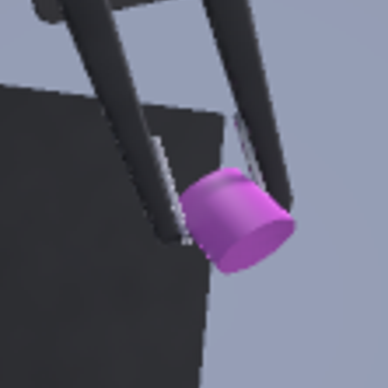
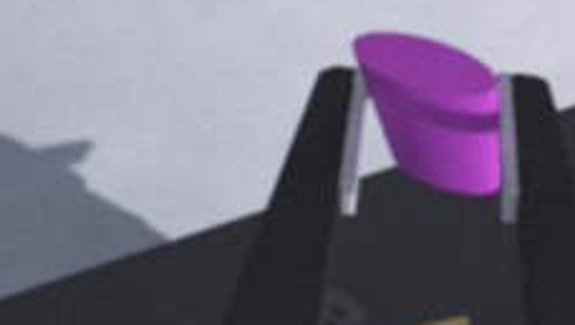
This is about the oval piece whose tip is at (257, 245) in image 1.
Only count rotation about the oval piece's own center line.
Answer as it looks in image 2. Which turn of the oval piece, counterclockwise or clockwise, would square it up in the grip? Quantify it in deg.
16° counterclockwise
